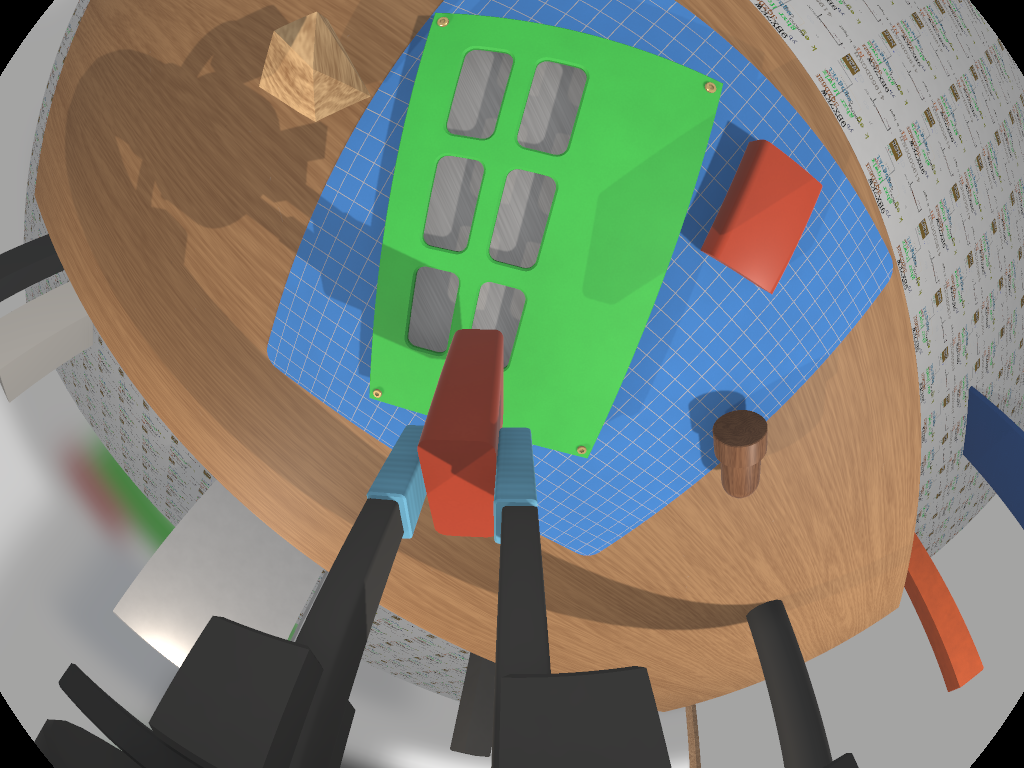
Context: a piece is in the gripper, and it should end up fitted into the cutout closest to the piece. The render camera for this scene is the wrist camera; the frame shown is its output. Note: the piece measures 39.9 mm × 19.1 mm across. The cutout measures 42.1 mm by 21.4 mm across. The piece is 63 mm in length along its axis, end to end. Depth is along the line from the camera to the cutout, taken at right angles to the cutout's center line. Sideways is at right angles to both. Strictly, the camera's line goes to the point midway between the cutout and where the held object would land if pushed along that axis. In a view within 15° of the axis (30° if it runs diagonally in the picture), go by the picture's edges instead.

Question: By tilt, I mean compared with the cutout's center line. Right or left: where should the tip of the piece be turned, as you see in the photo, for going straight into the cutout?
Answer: right
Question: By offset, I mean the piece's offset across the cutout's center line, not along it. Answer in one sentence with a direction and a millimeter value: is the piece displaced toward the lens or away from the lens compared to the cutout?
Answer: It is displaced 8.0 mm away from the lens.
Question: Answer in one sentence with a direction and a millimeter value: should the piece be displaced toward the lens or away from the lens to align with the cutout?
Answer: It should be displaced 8.0 mm toward the lens.
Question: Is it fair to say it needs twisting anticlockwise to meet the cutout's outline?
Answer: No
